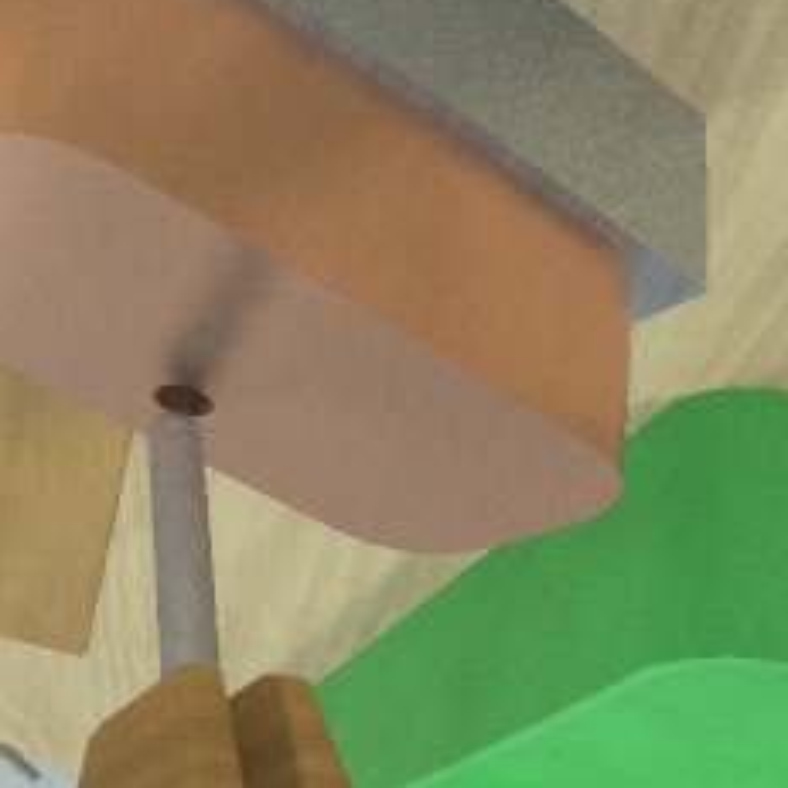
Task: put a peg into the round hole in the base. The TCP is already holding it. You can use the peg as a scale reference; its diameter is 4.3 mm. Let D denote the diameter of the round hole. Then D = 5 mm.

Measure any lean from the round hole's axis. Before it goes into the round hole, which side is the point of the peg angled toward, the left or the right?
It's angled toward the left.
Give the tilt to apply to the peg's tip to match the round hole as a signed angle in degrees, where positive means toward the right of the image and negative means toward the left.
+15°
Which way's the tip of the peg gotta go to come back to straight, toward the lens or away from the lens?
Toward
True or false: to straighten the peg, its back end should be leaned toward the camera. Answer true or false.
false
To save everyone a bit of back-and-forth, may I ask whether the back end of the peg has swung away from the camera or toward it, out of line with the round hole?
Toward
